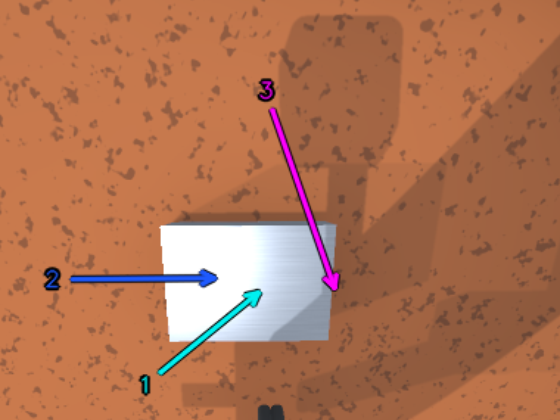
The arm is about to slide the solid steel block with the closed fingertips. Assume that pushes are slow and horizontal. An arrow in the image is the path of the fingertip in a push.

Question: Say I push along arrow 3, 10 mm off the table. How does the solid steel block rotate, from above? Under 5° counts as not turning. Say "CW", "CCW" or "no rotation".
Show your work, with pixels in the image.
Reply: The push goes from [272, 110] to [334, 288].
In the image, it goes mostly down.
The center of mass is at [248, 279].
The push's line passes right of the center of mass.
Pushing down, right of the center of mass, turns it clockwise.
Answer: CW
